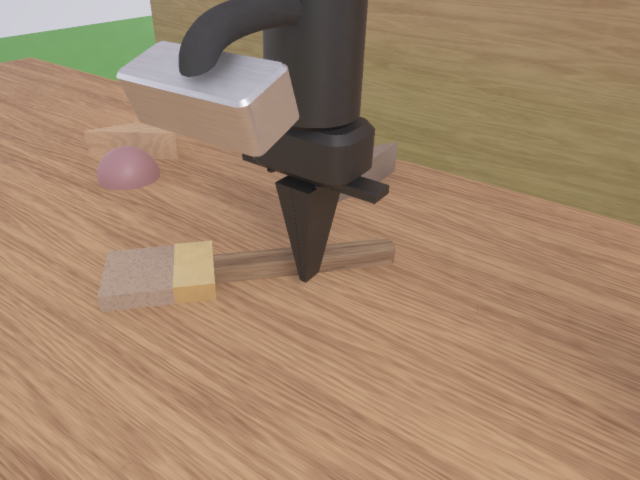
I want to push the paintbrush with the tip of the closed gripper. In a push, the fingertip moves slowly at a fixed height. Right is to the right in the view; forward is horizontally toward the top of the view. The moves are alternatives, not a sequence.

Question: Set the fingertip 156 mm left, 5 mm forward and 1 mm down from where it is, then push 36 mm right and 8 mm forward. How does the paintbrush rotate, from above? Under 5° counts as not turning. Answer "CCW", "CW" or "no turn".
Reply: no turn

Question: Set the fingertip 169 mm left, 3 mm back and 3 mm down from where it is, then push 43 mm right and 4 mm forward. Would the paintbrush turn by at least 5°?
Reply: No.

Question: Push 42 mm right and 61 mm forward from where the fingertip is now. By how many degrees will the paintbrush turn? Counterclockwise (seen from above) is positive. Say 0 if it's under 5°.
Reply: 16

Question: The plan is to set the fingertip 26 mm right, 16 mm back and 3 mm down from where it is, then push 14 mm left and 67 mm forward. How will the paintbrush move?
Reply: It slides, and turns counterclockwise by about 20° (seen from above).

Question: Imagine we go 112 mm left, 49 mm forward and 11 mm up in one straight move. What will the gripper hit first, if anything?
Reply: The paintbrush

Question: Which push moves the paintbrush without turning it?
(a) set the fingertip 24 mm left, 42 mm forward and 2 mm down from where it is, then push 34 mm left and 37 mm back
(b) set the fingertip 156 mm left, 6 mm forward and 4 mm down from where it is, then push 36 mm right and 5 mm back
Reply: (b)

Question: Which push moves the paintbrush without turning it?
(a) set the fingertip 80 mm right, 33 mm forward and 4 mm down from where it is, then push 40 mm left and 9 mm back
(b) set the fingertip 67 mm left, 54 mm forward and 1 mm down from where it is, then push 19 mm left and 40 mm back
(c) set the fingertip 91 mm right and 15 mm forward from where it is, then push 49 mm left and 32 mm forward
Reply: (a)

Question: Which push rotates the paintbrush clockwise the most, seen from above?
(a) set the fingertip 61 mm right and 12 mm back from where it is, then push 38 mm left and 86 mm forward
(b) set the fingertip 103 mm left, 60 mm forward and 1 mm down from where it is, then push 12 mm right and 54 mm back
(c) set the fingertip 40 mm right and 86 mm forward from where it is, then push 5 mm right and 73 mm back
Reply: (c)

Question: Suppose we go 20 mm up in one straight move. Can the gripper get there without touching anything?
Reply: Yes.

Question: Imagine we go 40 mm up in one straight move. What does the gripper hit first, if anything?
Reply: Nothing

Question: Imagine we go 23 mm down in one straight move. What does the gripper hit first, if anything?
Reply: The table
